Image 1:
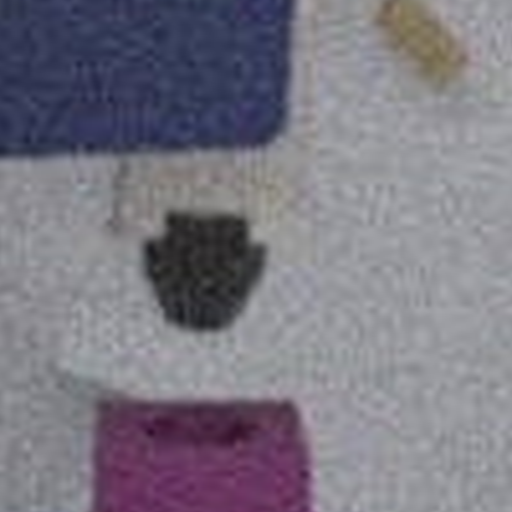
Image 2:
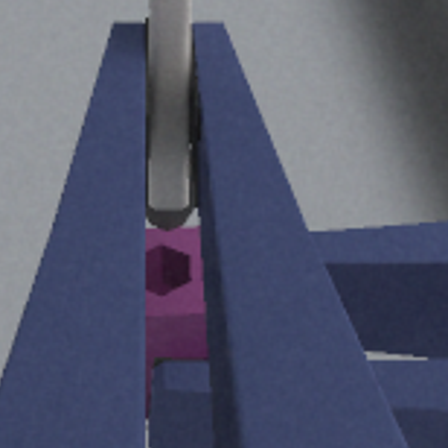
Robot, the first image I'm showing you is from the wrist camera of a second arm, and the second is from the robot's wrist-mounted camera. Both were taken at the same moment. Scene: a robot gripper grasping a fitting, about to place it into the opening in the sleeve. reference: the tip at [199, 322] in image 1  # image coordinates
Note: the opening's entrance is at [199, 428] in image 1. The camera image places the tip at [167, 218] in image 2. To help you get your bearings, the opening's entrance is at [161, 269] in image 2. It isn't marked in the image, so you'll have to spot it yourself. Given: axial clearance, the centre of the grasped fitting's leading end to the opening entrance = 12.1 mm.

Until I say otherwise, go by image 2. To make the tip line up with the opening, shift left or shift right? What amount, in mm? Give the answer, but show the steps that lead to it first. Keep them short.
Tip at [167, 218], opening at [161, 269]
Gap along the axis ≈ 12.1 mm
Pushed straight in, it lands at [170, 269]
Its miss has a component of 9.1 px right
Scale that way ≈ 5.08 px/mm
Offset = 9.1 / 5.08 = 1.8 mm
So: left, 1.8 mm

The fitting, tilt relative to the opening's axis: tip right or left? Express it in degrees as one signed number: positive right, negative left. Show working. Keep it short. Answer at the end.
Tip at [167, 218]
30 mm back along its center line: [168, 79]
If it were straight, that would be at [158, 84]
The difference has a component of 10.1 px right
At about 5.41 px/mm, that's 10.1 / 5.41 = 1.9 mm
Its tail end leans asin(1.9 / 30) = 4° that way, so its tip points left
So: -4

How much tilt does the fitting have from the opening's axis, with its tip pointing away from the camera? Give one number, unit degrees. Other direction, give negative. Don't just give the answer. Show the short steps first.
If it were straight, the fitting would be seen about 49° from end-on
It's seen about 52° from end-on
Its tail end leans 52 - 49 = 3° away from the camera, so its tip points toward the camera
So: -3
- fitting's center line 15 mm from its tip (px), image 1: [208, 182]
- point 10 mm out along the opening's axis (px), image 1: [199, 337]
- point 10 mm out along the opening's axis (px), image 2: [158, 227]
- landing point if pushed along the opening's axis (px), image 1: [199, 434]

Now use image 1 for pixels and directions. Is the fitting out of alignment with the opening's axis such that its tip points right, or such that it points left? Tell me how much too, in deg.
left, 3°

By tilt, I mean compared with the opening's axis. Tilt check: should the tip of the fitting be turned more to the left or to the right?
right
